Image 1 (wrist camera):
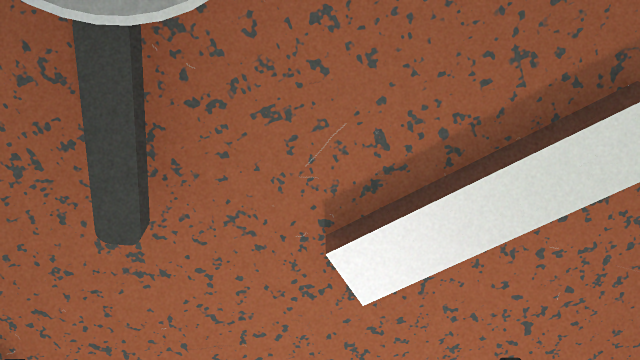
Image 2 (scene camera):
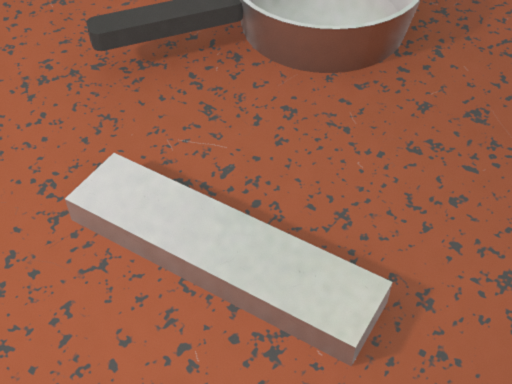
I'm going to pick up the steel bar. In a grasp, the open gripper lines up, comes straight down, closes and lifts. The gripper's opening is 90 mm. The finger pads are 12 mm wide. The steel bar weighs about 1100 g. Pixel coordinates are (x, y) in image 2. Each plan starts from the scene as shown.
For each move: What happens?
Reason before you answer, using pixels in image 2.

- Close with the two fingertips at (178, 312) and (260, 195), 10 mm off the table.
Way in: clear.
The fingers overlap it by 9 mm from their tips.
Width at the pads: 43 mm
Once gripped, the pads press on it head-on.
Weight: about 1100 g
Center of mass: (220, 248), 2 mm horizontally from the middle of where it's gripped
The pads can hold that.
Answer: It's held firmly, and lifts cleanly.

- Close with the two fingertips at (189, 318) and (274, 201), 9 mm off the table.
Way in: clear.
The fingers overlap it by 9 mm from their tips.
Width at the pads: 43 mm
Once gripped, the pads press on it head-on.
Weight: about 1100 g
Center of mass: (220, 248), 9 mm horizontally from the middle of where it's gripped
The pads can hold that.
Answer: It's held firmly, and lifts cleanly.

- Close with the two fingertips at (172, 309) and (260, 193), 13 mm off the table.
Way in: clear.
The fingers overlap it by 5 mm from their tips.
Width at the pads: 43 mm
Once gripped, the pads press on it head-on.
Weight: about 1100 g
Center of mass: (220, 248), 1 mm horizontally from the middle of where it's gripped
The pads can hold that.
Answer: It's held firmly, and lifts cleanly.
